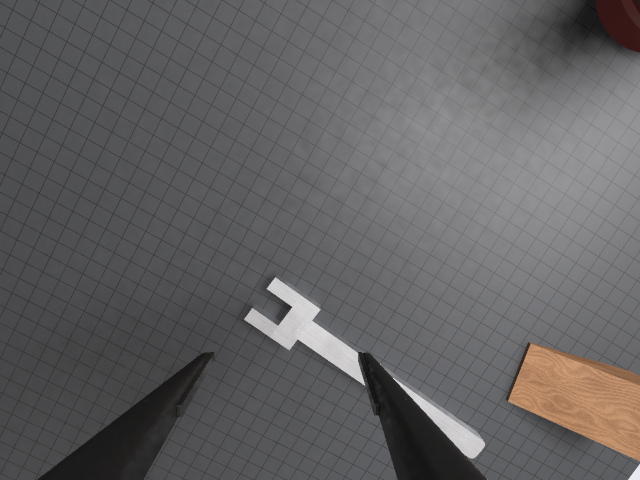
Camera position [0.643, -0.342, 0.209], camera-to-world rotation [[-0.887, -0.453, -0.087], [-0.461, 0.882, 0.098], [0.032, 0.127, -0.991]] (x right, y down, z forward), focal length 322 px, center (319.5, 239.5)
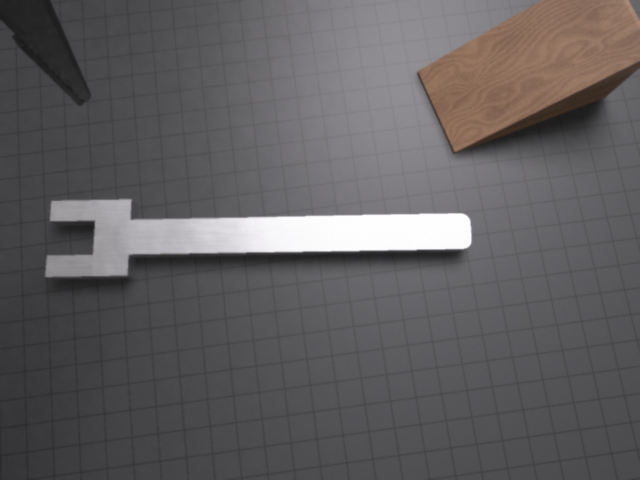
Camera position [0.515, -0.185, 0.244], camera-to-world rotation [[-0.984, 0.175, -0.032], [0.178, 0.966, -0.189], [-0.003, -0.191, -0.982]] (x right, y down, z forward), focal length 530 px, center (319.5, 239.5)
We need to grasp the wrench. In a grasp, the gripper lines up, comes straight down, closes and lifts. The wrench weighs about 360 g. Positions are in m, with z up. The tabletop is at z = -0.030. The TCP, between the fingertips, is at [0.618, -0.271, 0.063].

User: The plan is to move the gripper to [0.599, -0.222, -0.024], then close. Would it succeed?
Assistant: No
